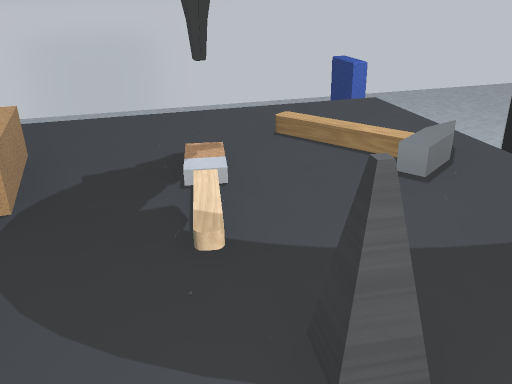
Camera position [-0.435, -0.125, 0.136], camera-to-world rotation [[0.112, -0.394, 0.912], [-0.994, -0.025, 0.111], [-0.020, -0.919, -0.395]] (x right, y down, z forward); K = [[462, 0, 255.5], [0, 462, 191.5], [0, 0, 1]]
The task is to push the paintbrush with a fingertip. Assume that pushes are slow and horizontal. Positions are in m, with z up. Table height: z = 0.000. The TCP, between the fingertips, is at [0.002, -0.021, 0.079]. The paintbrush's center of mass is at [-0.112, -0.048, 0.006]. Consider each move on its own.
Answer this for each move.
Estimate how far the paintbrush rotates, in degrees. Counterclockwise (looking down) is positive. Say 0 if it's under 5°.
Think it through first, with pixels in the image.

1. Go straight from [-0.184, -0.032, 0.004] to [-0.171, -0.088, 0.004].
Center of mass: [206, 178]
Path: [158, 222] to [249, 216]
Looking along the push, its line passes 0.066 m right of the center of mass.
Pushing on the right turns it counterclockwise.
Answer: 22

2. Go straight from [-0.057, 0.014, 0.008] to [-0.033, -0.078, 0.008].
Center of mass: [206, 178]
Path: [150, 151] to [257, 145]
Looking along the push, its line passes 0.069 m left of the center of mass.
Pushing on the left turns it clockwise.
Answer: -35
